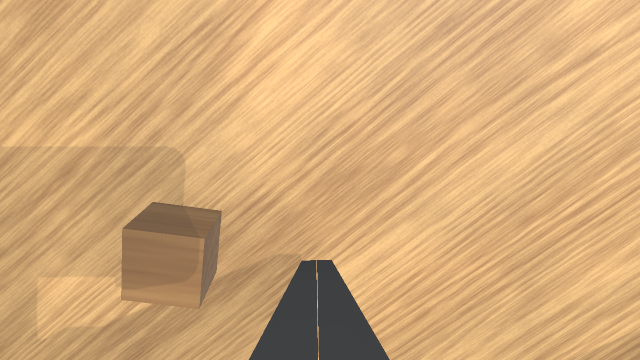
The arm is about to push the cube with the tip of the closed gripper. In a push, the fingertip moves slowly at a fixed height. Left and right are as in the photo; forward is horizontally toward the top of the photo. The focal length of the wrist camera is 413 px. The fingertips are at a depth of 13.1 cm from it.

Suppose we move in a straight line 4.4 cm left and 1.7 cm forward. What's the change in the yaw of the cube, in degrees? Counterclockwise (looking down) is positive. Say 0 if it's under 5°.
31

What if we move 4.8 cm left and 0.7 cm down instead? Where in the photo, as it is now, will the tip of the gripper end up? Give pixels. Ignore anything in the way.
[172, 268]

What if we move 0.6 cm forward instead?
[317, 261]
